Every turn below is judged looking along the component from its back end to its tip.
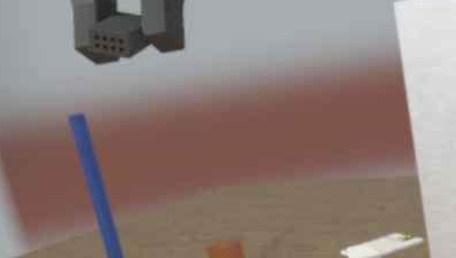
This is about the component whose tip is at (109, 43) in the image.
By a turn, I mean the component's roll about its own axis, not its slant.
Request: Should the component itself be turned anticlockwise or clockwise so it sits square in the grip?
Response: clockwise
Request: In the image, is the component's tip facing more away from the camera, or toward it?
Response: toward
